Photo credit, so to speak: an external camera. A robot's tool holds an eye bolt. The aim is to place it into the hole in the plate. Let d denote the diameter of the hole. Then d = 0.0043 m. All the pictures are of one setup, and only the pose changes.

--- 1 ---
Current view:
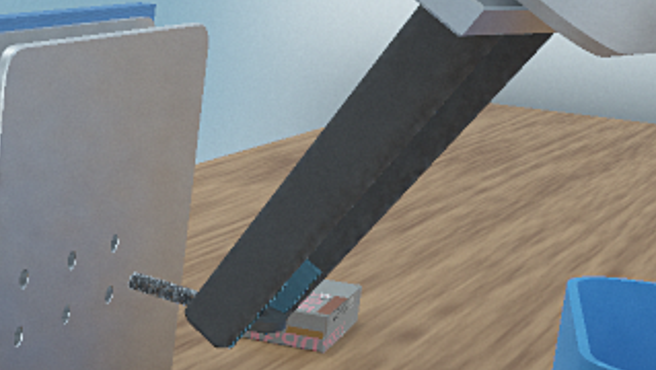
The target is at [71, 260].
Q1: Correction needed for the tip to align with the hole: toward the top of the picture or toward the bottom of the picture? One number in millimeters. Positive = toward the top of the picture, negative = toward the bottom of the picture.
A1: 1.9

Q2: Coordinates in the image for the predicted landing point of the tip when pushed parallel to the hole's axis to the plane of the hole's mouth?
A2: [54, 265]

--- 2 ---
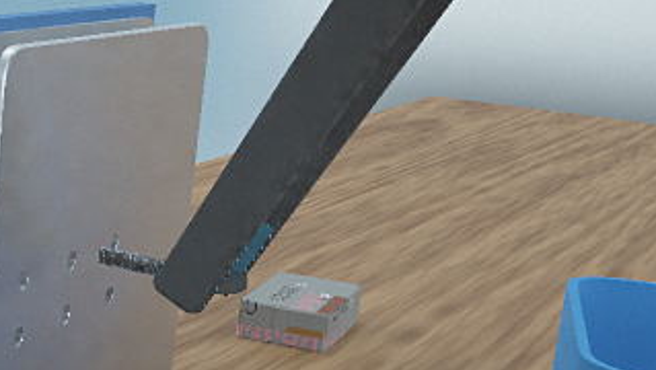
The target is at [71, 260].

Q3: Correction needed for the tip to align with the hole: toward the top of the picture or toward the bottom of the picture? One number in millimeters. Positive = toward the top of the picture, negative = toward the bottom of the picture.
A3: -2.3

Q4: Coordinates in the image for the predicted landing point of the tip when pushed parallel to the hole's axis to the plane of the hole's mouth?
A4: [70, 249]

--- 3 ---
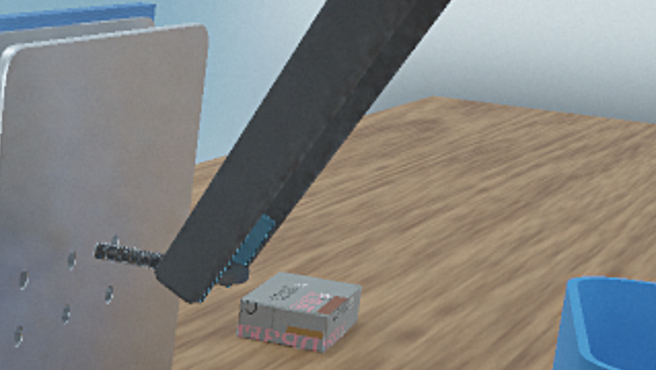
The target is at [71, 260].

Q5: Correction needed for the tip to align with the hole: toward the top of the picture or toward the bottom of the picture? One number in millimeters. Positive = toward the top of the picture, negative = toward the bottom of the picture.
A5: -3.3

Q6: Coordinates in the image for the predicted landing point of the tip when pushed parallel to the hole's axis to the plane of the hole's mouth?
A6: [77, 246]
